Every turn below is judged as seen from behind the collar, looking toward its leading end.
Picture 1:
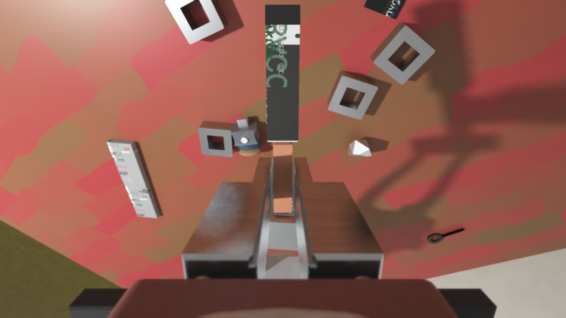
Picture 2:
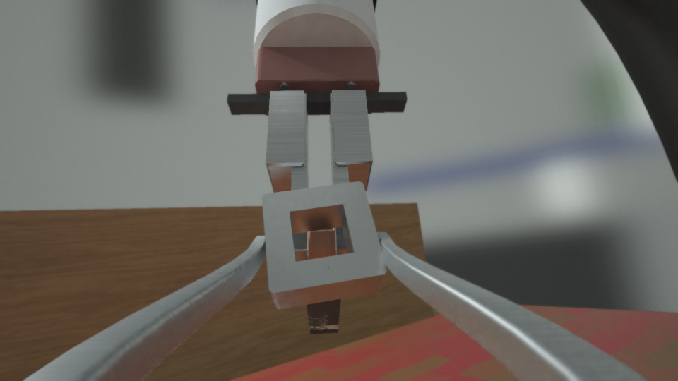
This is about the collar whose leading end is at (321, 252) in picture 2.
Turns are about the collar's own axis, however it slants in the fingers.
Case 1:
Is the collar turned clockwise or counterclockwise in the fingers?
Counterclockwise
